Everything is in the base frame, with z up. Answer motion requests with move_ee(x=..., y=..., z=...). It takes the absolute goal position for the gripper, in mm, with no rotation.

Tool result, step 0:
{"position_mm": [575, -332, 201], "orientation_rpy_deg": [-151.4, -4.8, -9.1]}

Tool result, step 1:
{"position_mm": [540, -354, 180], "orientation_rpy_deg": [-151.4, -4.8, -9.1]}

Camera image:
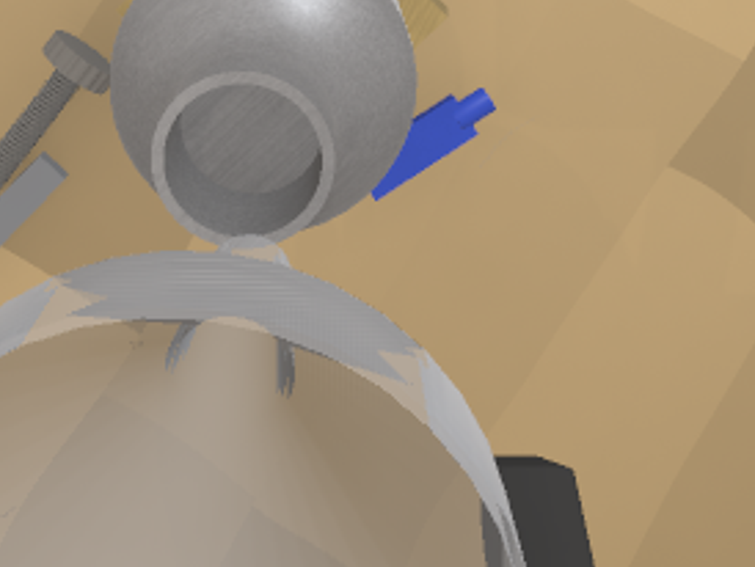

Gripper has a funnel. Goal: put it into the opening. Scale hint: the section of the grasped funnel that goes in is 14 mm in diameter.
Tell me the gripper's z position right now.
180
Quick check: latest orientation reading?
[-151.4, -4.8, -9.1]
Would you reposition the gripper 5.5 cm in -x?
move_ee(x=485, y=-354, z=180)
